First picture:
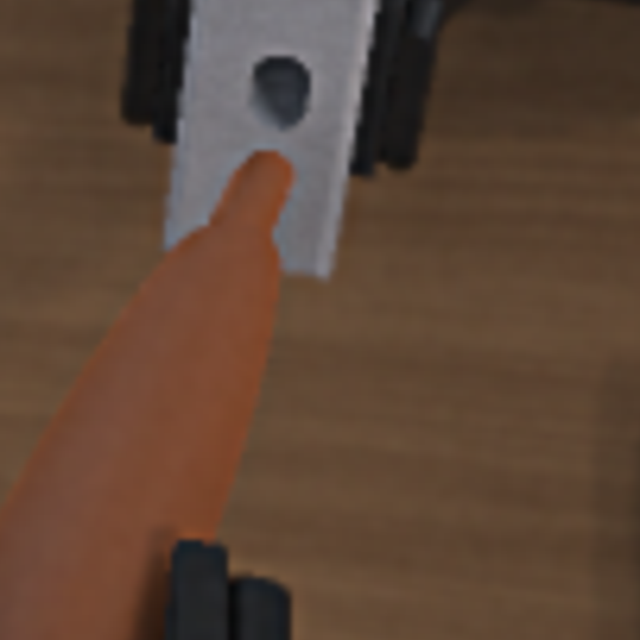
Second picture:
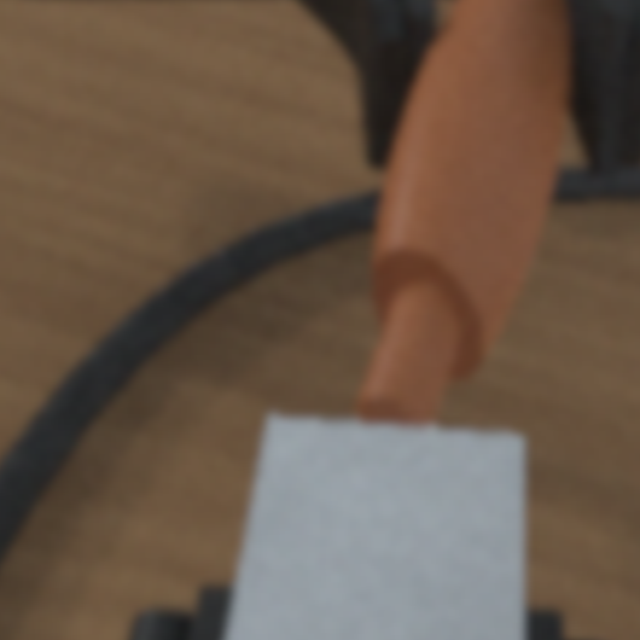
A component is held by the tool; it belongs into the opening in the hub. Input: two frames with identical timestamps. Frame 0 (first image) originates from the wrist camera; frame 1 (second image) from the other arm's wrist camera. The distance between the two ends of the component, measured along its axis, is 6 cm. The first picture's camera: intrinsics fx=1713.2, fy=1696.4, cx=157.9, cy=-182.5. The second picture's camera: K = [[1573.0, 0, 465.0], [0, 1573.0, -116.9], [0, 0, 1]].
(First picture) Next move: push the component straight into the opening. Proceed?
No. Swing the component's tail end 9 deg right and 4 deg towards the camera, pivoting on its leading end. Twist it 27 deg counterclockwise, as seen from its tail end. Shift the component 1.2 mm towards the camera. Then push it straight in.
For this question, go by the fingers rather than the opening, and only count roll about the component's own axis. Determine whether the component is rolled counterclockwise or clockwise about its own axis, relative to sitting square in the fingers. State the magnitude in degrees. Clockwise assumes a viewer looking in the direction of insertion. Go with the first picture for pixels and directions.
26 deg clockwise
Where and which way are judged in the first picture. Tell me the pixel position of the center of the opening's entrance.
(279, 93)
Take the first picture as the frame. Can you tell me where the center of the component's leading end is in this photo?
(262, 178)
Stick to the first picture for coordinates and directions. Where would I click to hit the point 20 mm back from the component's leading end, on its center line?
(173, 374)
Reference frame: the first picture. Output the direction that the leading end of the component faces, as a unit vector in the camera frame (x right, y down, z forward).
[0.31, -0.39, 0.87]
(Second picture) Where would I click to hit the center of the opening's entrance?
(376, 548)
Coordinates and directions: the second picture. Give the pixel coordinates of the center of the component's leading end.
(390, 432)
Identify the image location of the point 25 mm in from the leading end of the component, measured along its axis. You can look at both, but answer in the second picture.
(464, 201)
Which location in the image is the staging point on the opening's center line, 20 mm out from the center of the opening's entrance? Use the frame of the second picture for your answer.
(401, 299)
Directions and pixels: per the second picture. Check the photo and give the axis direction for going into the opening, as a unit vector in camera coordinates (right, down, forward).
[-0.03, 0.45, -0.89]
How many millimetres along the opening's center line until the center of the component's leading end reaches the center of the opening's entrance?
9.6 mm
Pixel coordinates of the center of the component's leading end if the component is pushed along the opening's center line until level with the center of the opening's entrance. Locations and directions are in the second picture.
(377, 563)
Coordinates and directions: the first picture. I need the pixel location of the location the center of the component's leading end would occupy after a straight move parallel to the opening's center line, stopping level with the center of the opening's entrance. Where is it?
(275, 106)
